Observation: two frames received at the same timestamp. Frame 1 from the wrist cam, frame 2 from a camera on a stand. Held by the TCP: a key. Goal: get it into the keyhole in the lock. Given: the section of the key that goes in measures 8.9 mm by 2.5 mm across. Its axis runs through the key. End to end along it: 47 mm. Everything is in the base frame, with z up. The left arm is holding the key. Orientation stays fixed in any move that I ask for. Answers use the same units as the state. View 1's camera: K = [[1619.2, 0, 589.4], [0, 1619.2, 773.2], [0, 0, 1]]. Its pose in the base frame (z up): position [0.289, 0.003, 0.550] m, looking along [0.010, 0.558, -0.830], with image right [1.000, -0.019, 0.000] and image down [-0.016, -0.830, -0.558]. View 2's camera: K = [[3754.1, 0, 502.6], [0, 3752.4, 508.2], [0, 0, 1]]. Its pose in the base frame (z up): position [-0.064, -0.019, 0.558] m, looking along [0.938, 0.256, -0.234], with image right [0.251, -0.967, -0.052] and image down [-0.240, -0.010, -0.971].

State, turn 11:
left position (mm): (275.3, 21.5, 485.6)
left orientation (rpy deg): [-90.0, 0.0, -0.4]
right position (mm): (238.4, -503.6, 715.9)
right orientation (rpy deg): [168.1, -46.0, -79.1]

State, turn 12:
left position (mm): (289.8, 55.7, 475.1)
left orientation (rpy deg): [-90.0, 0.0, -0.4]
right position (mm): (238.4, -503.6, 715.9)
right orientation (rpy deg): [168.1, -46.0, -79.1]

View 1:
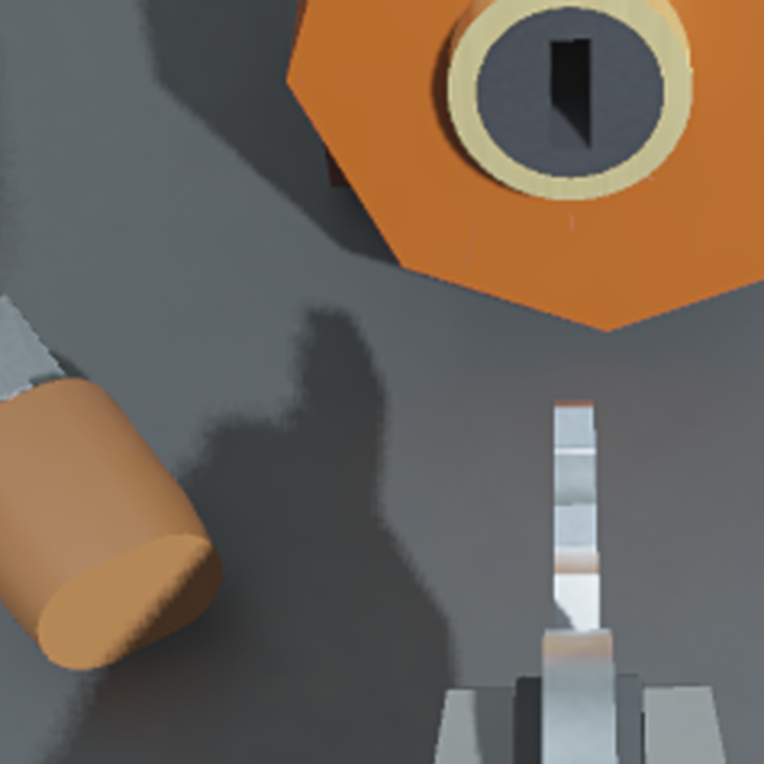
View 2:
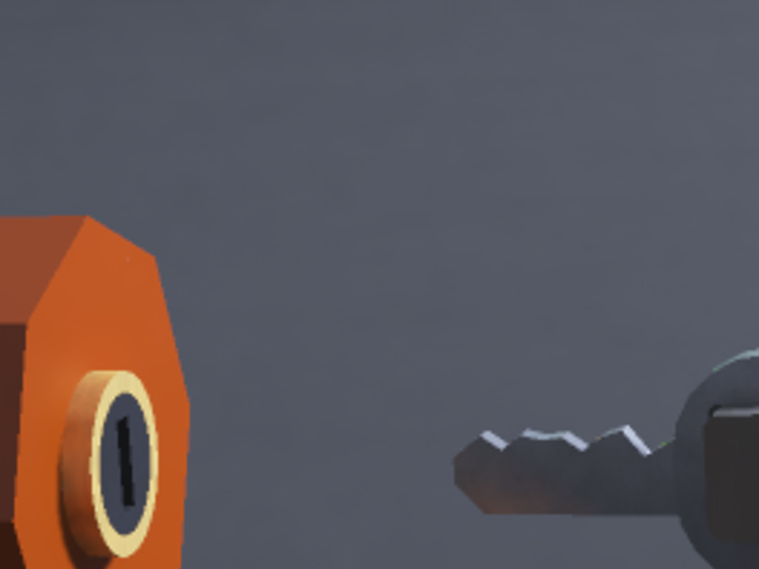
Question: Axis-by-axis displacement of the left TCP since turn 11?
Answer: (14.5, 34.2, -10.5)
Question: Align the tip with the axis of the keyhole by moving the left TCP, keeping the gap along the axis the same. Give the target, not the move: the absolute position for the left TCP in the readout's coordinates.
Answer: (289.8, 55.7, 475.2)
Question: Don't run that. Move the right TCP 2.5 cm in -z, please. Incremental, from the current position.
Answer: (0.0, 0.0, -25.0)
